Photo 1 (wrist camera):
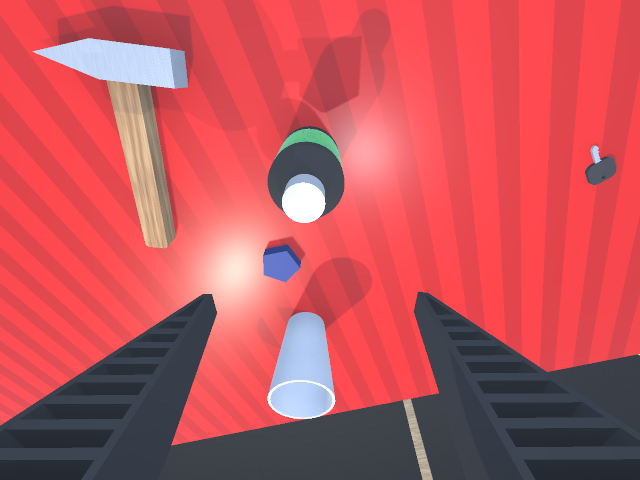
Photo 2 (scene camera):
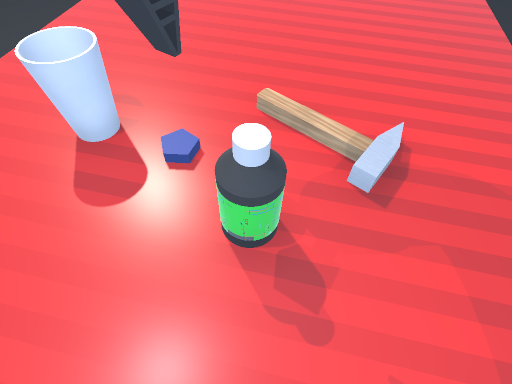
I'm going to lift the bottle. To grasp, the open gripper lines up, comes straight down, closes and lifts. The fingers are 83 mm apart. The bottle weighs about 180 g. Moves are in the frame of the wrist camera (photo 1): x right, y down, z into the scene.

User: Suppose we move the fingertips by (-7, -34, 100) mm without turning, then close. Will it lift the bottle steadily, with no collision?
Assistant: No.

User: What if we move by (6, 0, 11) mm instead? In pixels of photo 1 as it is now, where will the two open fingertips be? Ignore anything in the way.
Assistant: (237, 298) and (421, 296)

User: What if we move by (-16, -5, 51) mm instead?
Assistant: (220, 276) and (360, 274)

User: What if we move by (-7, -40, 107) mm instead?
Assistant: (255, 223) and (360, 222)

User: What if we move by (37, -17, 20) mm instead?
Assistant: (307, 259) and (479, 257)
